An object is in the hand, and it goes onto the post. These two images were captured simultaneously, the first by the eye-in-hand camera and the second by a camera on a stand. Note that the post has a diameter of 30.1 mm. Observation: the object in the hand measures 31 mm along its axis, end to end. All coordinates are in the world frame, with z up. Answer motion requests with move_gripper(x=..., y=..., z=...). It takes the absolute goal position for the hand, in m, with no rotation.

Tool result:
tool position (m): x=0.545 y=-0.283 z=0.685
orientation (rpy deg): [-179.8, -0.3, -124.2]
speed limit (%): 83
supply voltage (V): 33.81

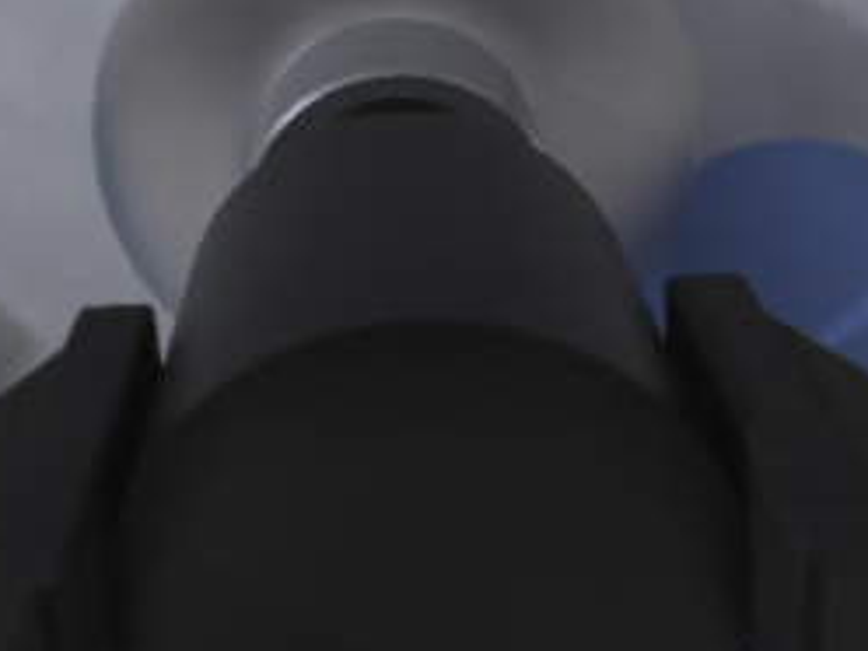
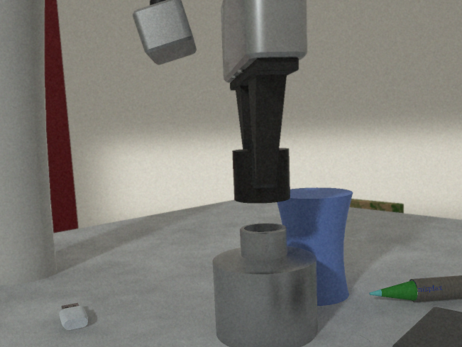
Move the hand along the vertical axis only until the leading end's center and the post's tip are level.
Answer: move_gripper(x=0.545, y=-0.283, z=0.666)
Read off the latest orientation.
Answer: [-179.8, -0.3, -124.2]
